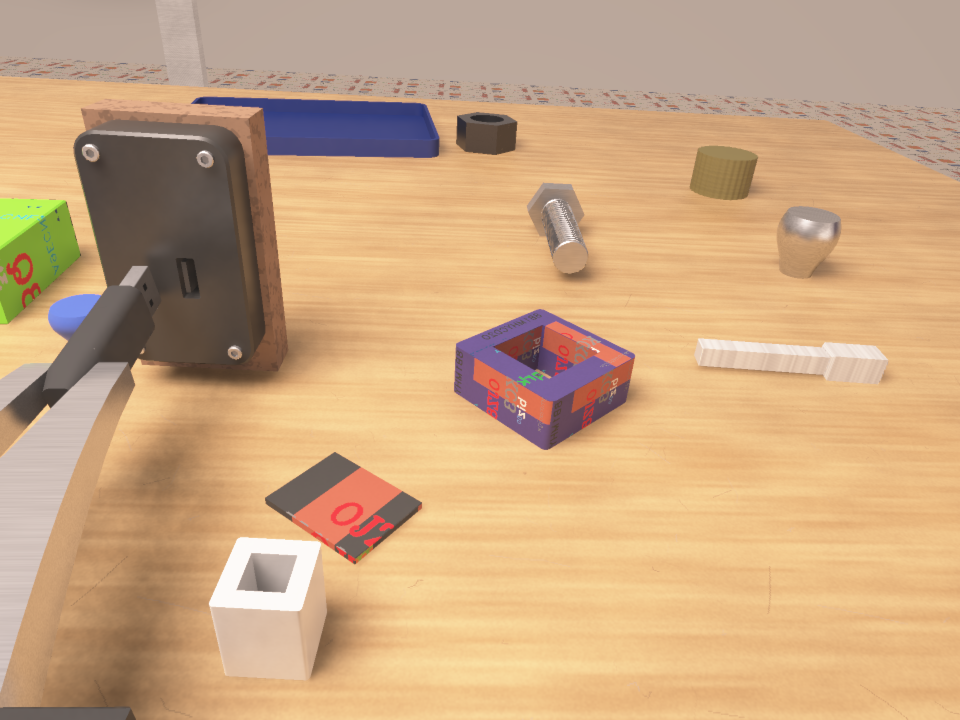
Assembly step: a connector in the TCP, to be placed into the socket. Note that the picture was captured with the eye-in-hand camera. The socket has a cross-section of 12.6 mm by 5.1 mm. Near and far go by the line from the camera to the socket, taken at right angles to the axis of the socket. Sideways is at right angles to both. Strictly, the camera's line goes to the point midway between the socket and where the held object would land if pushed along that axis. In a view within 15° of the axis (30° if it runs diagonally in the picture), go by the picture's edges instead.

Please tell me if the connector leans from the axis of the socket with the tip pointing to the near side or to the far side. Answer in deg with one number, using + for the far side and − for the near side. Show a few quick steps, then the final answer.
Tip at (147,283)
30 mm back along its center line: (103,351)
If it were straight, that would be at (95,335)
The difference has a component of 9.5 px to the far side
At about 3.23 px/mm, that's 9.5 / 3.23 = 2.9 mm
Its back end leans asin(2.9 / 30) = 6° that way, so its tip points to the near side
Final answer: -6
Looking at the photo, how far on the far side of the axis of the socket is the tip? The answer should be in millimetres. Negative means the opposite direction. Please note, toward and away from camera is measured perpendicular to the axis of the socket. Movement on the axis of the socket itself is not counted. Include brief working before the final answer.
Tip at (147,283), socket at (188,278)
Gap along the axis ≈ 2.9 mm
Pushed straight in, it lands at (151,279)
Its miss has a component of 23.3 px to the far side
Scale that way ≈ 2.96 px/mm
Offset = 23.3 / 2.96 = 7.9 mm
Final answer: 7.9
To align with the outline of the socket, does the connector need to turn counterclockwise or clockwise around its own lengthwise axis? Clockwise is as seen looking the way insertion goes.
Clockwise
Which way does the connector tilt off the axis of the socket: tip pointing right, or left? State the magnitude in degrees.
Left, 7 deg
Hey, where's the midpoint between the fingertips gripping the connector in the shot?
(83,371)
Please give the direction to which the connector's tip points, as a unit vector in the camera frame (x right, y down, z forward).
[-0.01, -0.65, 0.76]
